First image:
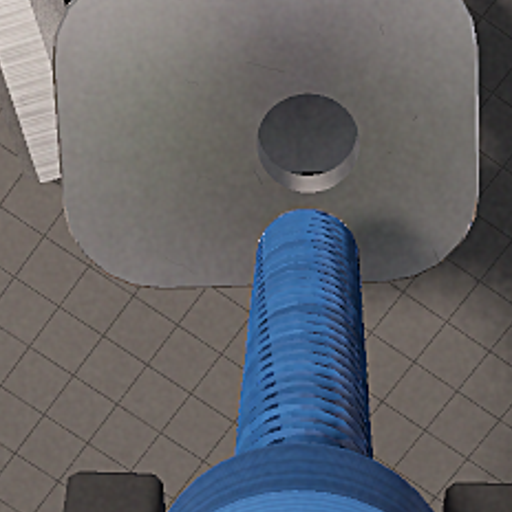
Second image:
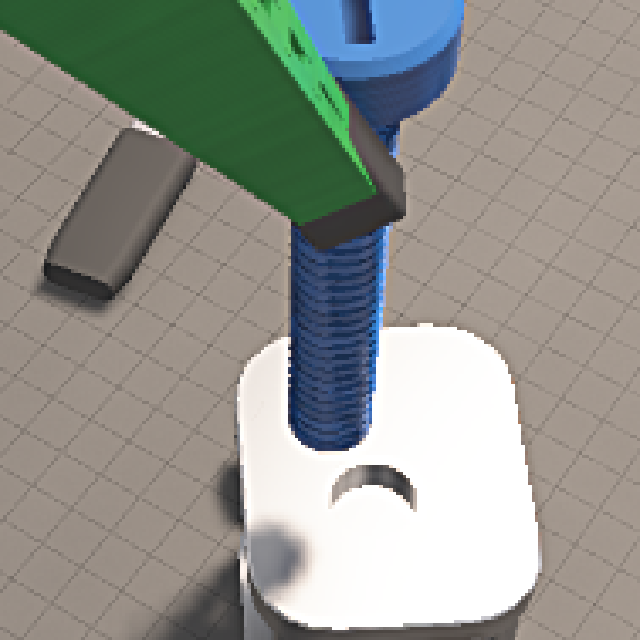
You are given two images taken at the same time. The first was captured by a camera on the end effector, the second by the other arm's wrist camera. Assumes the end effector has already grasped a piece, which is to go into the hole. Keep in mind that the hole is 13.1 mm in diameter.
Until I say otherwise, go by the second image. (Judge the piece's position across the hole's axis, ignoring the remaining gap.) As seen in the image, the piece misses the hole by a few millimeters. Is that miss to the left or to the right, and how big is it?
To the left, 7.1 mm
